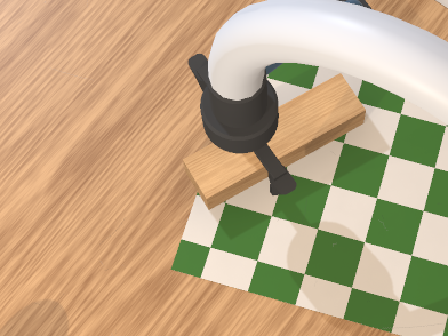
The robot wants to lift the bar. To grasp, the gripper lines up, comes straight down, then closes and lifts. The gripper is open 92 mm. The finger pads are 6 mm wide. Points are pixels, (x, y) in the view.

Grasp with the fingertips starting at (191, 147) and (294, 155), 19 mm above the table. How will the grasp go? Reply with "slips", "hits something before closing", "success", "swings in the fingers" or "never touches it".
hits something before closing
